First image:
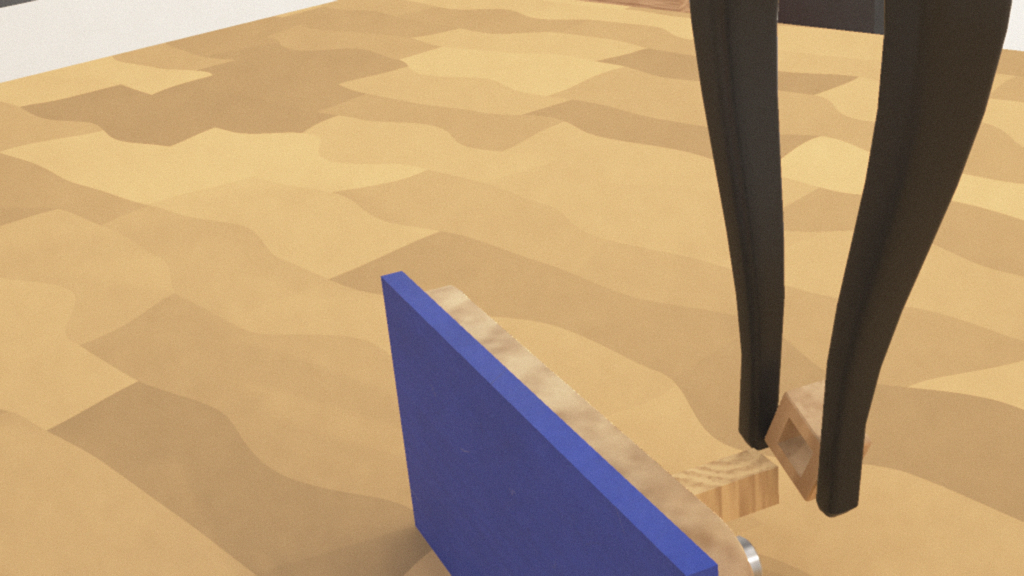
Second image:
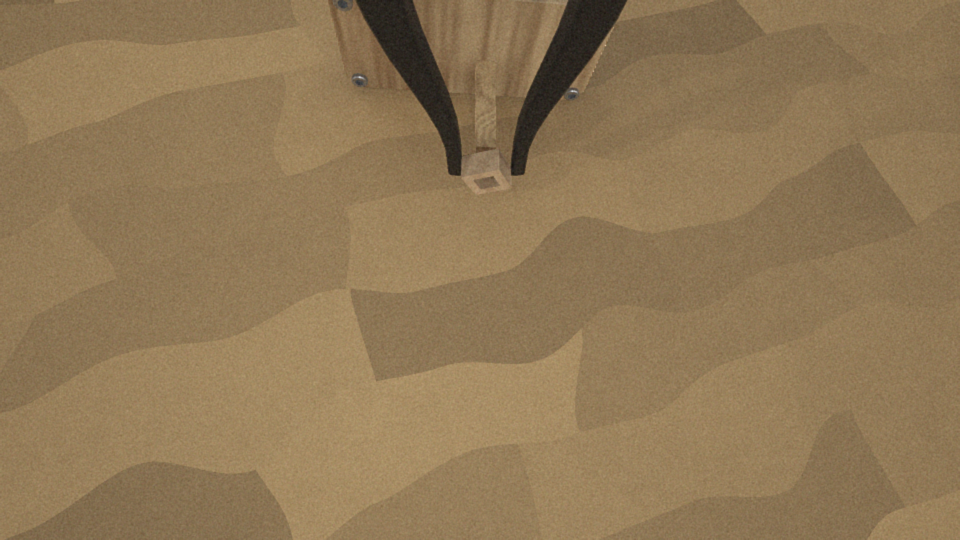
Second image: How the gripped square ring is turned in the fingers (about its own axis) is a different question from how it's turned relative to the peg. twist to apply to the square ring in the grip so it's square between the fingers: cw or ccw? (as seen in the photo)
cw

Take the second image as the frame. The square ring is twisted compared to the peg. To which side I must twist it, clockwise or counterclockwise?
Clockwise

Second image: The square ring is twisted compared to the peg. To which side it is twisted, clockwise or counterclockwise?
Counterclockwise

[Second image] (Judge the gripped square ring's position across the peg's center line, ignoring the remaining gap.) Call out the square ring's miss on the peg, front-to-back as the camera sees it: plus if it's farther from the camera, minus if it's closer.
-3.5 mm

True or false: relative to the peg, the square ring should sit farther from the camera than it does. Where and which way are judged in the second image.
True

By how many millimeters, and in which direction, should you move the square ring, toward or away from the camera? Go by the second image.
3.5 mm away from the camera
